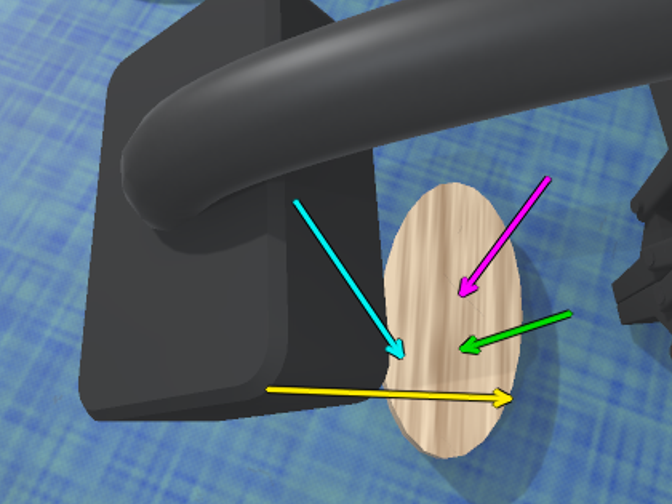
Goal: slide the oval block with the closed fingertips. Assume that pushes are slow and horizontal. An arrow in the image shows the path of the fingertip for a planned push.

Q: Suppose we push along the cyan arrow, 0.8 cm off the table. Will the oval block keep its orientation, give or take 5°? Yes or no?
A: No
